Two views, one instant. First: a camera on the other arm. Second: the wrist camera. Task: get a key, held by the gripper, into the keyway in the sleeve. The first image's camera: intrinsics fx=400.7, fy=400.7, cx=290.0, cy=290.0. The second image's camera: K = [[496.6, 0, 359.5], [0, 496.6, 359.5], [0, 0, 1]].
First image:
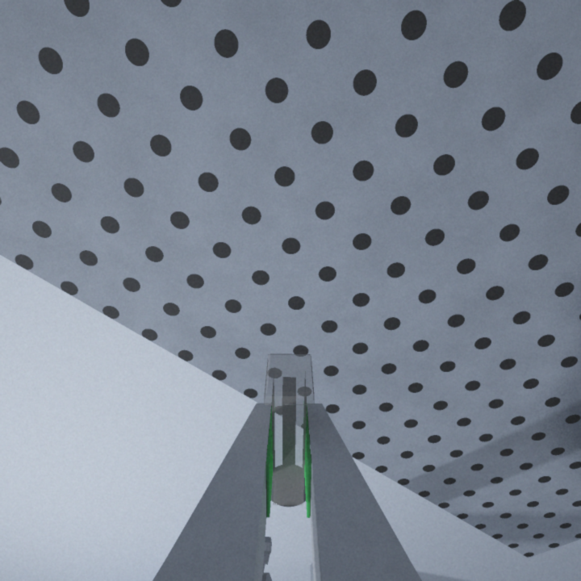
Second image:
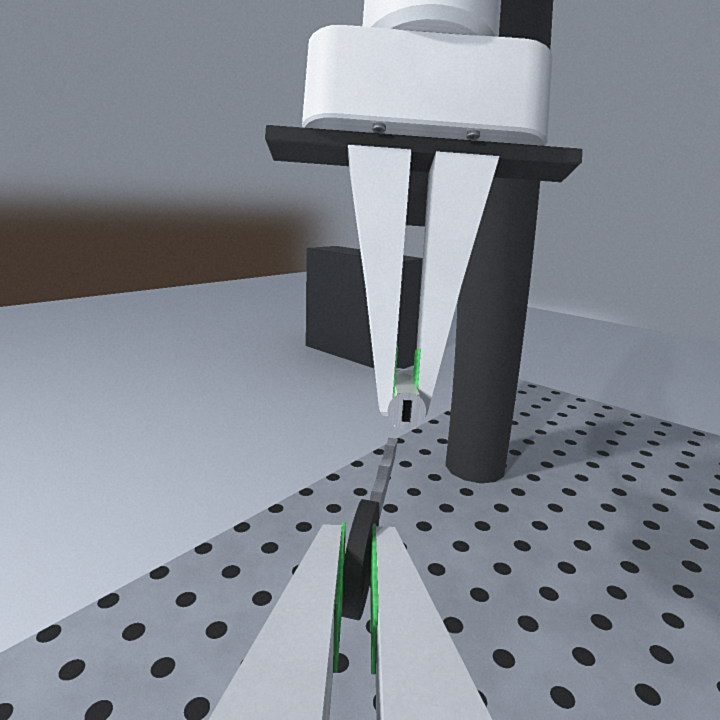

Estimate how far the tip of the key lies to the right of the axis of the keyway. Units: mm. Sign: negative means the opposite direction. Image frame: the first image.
-6

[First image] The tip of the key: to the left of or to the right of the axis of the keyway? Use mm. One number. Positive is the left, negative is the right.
+6

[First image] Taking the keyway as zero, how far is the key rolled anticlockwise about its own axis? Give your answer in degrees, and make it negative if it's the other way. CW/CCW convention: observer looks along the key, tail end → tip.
0

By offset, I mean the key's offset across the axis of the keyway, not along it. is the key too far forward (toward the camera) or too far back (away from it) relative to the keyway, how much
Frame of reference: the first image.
too far back, 2 mm

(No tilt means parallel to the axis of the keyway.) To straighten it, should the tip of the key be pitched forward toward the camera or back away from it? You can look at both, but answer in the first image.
The tip should be pitched back away from the camera.

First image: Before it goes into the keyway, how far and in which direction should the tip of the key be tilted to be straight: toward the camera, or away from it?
16° away from the camera

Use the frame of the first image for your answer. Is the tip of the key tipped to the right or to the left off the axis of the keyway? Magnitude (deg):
right, 10 degrees

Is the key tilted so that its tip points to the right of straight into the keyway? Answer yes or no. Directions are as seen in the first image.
yes
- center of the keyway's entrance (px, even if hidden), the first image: [288, 484]
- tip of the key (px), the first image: [267, 546]
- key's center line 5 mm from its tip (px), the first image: [265, 551]
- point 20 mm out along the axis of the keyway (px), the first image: [288, 532]
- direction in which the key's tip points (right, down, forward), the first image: [0.18, -0.74, -0.65]
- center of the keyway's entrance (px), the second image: [406, 411]
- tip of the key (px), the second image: [392, 441]
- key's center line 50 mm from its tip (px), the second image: [354, 581]
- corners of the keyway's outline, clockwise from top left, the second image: [403, 399], [412, 400], [410, 422], [401, 421]
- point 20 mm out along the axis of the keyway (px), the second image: [411, 429]
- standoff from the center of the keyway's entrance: 29 mm
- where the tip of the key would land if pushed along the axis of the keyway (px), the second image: [388, 413]
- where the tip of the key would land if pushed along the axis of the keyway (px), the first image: [265, 480]
